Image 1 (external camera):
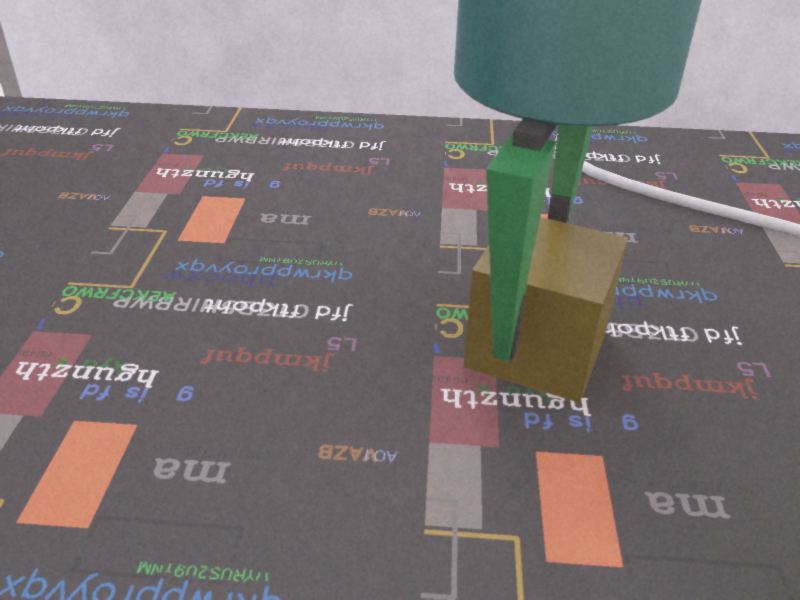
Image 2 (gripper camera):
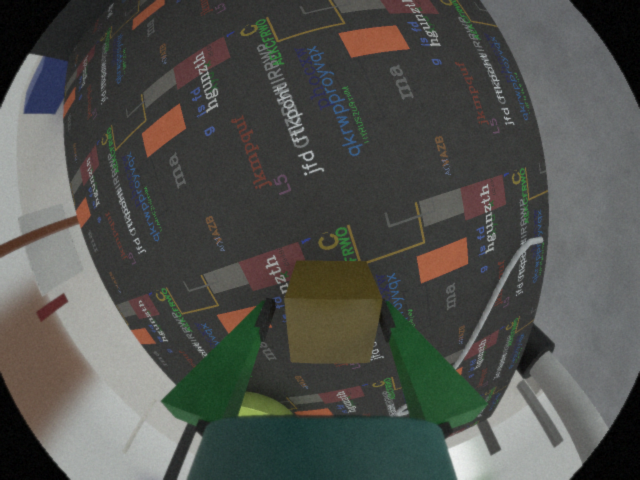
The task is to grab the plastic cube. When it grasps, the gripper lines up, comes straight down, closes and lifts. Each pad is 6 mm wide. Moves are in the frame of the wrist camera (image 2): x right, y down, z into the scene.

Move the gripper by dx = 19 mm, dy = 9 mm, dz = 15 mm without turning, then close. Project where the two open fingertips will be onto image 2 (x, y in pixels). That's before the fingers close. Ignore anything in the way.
(304, 309) and (392, 308)

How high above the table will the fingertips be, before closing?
16 mm

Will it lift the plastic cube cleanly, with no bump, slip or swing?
No.

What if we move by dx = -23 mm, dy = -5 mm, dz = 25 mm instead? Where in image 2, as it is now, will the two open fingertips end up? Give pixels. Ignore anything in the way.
(254, 287) and (339, 289)

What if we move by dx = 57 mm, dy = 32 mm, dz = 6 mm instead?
(353, 340) and (435, 332)

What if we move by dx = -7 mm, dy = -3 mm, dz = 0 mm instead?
(266, 298) and (366, 300)

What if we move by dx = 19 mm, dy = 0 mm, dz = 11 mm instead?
(304, 299) and (395, 298)

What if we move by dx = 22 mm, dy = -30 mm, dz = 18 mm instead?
(308, 258) and (397, 257)
